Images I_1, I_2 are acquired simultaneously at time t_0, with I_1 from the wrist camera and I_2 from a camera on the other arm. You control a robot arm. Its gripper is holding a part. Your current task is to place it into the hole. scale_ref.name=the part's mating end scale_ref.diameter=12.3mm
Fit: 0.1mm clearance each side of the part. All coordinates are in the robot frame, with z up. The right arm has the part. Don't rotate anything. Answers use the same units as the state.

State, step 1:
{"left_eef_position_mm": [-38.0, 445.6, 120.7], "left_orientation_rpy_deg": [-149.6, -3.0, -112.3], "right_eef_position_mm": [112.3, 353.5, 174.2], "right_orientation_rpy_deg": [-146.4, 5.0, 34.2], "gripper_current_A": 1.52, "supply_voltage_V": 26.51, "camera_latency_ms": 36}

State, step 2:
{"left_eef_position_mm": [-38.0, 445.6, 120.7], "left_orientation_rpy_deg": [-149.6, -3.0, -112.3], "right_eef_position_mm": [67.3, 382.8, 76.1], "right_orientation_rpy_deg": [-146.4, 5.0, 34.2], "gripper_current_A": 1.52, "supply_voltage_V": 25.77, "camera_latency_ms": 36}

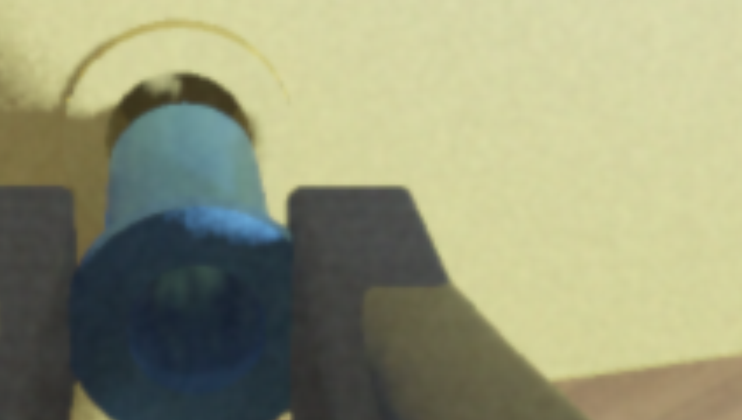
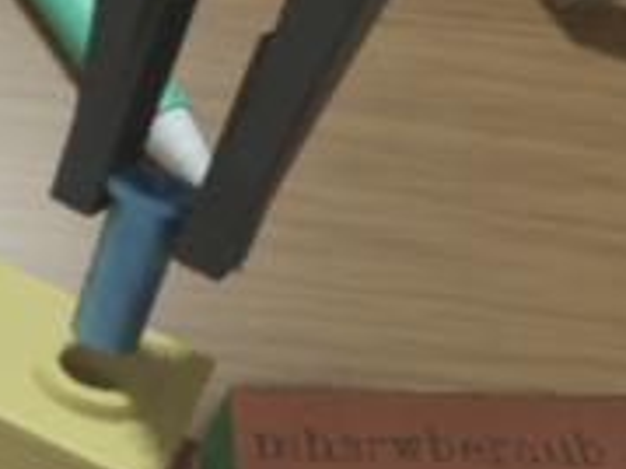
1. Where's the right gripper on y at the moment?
382.8
